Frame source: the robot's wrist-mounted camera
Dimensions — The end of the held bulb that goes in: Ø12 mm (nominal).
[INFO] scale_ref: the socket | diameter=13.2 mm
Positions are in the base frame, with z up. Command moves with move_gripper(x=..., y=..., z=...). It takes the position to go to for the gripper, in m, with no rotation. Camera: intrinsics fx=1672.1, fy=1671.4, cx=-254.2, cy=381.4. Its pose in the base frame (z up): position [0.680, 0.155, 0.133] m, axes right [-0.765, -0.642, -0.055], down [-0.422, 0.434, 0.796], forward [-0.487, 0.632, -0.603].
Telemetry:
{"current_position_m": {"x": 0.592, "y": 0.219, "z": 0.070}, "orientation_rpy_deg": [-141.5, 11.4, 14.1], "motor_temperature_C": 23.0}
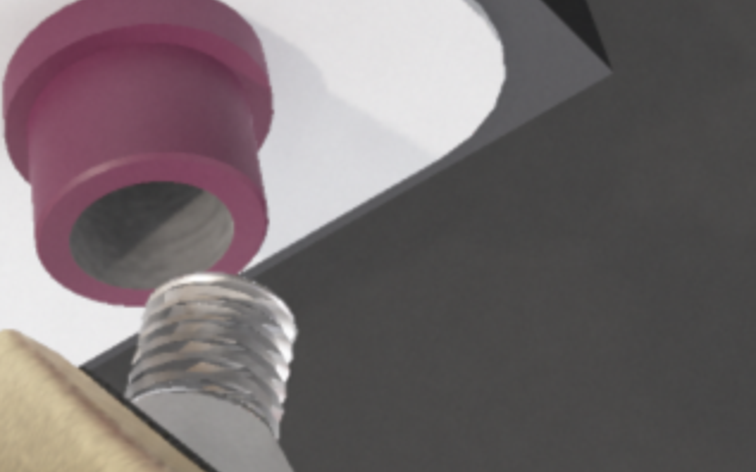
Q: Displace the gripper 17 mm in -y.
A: move_gripper(x=0.592, y=0.202, z=0.070)
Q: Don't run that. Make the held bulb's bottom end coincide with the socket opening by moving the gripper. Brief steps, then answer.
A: Now at {"x": 0.592, "y": 0.219, "z": 0.070}
Move by {"x": 0.004, "y": 0.003, "z": -0.007}
x: 0.592 + 0.004 = 0.596
y: 0.219 + 0.003 = 0.222
z: 0.070 - 0.007 = 0.063
So: move_gripper(x=0.596, y=0.222, z=0.063)
